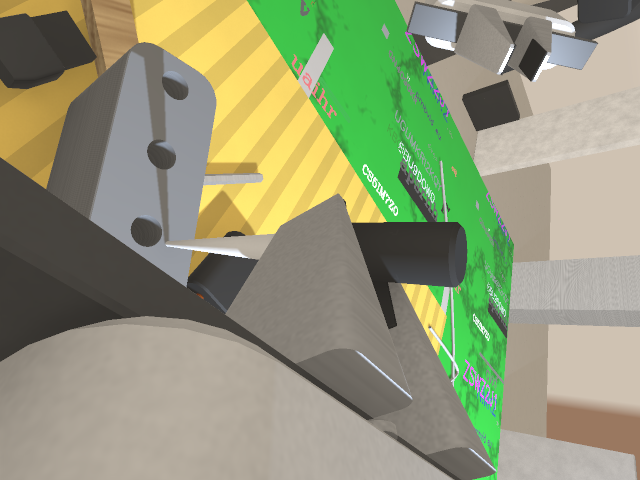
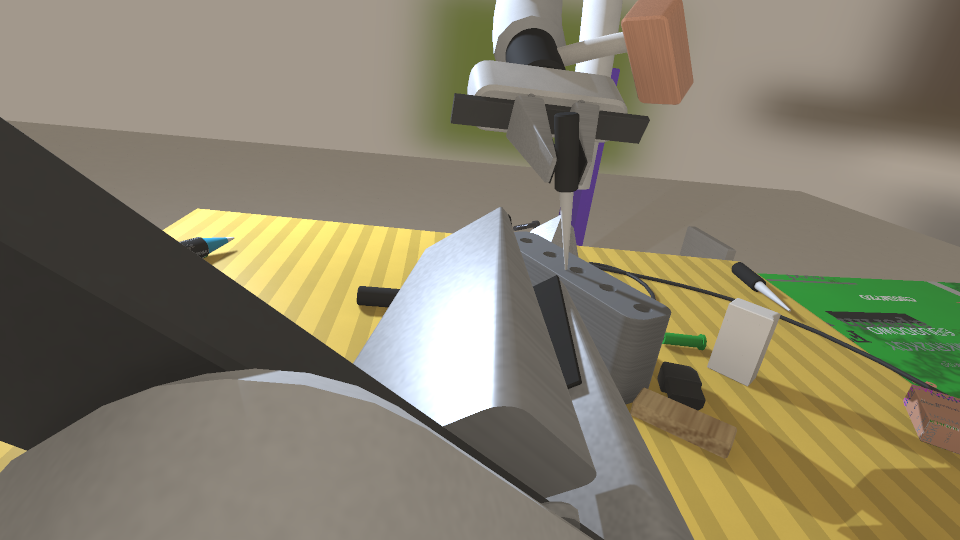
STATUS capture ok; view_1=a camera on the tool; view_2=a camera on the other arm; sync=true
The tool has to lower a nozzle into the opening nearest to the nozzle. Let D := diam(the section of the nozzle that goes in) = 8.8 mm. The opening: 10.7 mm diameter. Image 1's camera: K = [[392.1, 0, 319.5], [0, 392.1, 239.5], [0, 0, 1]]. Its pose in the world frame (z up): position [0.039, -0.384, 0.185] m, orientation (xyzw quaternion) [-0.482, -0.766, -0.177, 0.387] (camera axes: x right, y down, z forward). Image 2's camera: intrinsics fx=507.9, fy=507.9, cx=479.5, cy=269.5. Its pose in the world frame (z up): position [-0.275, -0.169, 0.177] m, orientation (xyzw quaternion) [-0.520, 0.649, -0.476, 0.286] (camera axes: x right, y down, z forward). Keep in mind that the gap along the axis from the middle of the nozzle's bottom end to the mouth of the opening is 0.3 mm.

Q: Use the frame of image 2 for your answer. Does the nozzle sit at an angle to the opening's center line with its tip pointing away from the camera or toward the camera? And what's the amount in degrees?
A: away, 4°
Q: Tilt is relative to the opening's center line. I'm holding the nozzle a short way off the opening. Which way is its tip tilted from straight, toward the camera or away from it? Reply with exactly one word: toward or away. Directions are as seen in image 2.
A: away
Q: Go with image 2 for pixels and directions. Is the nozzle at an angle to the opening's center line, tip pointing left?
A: no
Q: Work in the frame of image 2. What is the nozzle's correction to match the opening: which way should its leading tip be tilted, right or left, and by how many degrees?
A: Left, 10 degrees
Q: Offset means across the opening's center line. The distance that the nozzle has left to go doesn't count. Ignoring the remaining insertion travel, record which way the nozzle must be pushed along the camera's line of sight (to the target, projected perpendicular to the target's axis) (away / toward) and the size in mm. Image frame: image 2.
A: Away, 4 mm
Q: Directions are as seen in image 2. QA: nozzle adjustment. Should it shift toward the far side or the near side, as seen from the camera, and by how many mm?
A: Far side, 4 mm
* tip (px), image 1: [167, 243]
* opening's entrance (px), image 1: [146, 230]
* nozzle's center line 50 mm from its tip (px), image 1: [283, 248]
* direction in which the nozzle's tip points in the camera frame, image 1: [-0.85, -0.02, 0.52]
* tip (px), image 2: [566, 269]
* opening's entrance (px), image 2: [577, 270]
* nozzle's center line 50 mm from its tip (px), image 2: [566, 194]
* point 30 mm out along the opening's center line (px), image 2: [586, 226]
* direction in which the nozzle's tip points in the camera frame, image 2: [0.06, 0.91, 0.40]
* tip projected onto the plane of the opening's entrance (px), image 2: [565, 269]
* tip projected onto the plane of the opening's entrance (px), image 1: [167, 243]
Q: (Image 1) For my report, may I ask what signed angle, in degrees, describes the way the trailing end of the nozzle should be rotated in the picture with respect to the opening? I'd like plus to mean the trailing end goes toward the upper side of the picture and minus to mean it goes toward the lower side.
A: +8°
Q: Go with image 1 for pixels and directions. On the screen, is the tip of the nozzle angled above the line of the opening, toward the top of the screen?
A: Yes
